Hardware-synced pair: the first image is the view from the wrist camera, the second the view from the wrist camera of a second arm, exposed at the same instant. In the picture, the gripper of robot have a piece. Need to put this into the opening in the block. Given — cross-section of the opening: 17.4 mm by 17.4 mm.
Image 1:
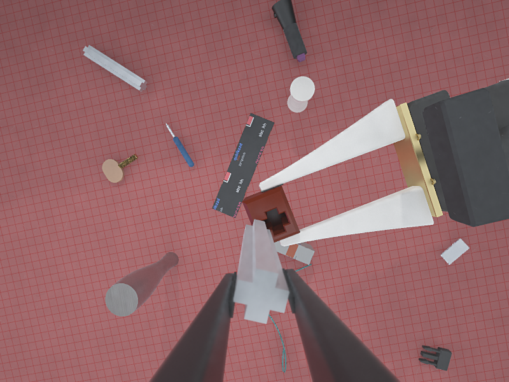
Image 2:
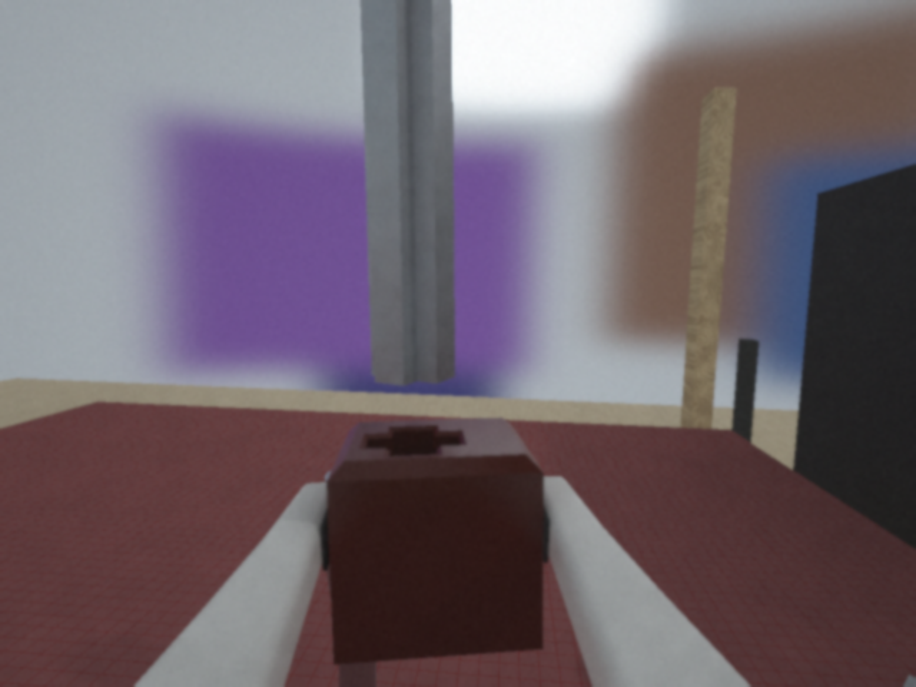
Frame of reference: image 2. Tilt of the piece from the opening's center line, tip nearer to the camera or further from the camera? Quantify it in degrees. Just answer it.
further, 3 degrees
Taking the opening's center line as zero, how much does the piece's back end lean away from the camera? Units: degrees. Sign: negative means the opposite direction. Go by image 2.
-3
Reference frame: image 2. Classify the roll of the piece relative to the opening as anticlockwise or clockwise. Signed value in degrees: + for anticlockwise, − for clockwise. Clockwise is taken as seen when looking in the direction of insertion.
-35
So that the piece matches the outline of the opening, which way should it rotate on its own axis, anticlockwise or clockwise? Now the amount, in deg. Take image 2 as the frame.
anticlockwise, 35 degrees
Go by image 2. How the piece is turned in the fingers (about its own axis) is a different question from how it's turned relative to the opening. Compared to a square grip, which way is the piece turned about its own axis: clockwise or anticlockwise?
clockwise
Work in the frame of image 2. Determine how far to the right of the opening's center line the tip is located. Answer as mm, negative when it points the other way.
0.2
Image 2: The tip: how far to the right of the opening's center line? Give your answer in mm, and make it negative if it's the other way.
0.2
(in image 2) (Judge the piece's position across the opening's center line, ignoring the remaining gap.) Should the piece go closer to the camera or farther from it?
Closer
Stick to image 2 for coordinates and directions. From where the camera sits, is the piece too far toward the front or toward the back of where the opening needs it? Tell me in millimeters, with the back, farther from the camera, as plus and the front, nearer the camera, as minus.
+13.5 mm
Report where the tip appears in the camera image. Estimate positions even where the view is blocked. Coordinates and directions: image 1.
(256, 232)
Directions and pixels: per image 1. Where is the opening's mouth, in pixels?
(275, 222)
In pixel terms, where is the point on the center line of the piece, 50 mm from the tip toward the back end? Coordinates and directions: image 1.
(258, 254)
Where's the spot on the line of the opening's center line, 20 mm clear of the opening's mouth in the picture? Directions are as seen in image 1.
(276, 228)
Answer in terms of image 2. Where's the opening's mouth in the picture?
(413, 439)
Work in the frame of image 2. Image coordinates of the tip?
(413, 376)
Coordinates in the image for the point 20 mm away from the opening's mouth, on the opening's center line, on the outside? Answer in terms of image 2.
(411, 331)
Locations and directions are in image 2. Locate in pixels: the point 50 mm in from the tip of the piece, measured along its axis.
(408, 122)
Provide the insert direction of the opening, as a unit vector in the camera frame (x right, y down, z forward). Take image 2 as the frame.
[0.01, 0.99, 0.11]
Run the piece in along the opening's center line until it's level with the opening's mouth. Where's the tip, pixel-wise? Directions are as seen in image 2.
(414, 420)
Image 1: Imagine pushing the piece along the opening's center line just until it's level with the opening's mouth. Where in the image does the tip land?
(257, 229)
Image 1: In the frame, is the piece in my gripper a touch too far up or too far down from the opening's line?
down
